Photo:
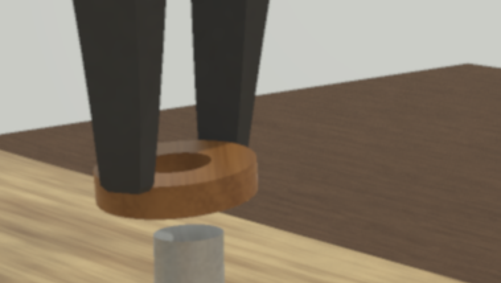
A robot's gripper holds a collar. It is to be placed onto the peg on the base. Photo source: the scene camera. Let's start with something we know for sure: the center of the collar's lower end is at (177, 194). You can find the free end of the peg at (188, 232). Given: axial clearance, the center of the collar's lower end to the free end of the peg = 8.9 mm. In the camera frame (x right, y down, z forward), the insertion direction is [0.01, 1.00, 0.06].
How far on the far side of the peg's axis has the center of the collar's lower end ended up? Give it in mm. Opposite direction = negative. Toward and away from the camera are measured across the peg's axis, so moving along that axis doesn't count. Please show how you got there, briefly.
Lower end at (177, 194), peg at (188, 232)
Gap along the axis ≈ 8.9 mm
Pushed straight on, it lands at (178, 230)
Its miss has a component of 2.8 px away from the camera
Scale that way ≈ 1.01 px/mm
Offset = 2.8 / 1.01 = 2.8 mm
Answer: +2.8
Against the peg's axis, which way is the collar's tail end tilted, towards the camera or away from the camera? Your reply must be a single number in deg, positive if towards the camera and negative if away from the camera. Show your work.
Lower end at (177, 194)
10 mm back along its center line: (174, 154)
If it were straight, that would be at (176, 154)
The difference has a component of 0.6 px towards the camera
At about 0.82 px/mm, that's 0.6 / 0.82 = 0.7 mm
Its tail end leans asin(0.7 / 10) = 4° that way, so its lower end points away from the camera
Answer: +4
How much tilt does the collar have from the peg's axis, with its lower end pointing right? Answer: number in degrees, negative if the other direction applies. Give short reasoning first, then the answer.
Lower end at (177, 194)
10 mm back along its center line: (174, 154)
If it were straight, that would be at (176, 154)
The difference has a component of 1.8 px left
At about 4.16 px/mm, that's 1.8 / 4.16 = 0.4 mm
Its tail end leans asin(0.4 / 10) = 2° that way, so its lower end points right
Answer: +2
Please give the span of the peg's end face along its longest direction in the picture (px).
70 px
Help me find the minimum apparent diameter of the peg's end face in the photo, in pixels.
17 px
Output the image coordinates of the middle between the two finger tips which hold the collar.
(177, 177)
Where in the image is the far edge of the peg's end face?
(188, 224)
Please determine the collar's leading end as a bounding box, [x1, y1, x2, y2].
[96, 171, 257, 220]
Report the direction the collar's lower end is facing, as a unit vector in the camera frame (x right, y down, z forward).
[0.04, 0.99, 0.14]
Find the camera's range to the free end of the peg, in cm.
40.6 cm
